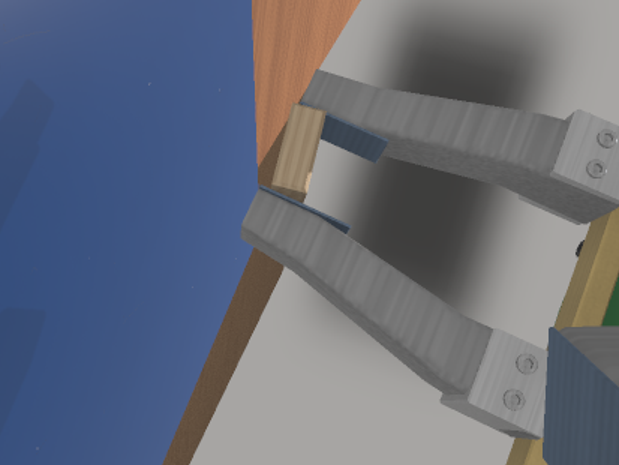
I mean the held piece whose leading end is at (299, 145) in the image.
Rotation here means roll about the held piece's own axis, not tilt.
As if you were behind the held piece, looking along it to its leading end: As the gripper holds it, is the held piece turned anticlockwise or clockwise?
clockwise
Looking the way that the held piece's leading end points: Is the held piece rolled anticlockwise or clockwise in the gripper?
clockwise
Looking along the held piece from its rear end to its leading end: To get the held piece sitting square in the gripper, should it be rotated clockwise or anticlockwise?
anticlockwise
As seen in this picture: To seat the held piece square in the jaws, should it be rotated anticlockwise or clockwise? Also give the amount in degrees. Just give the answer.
clockwise, 11°
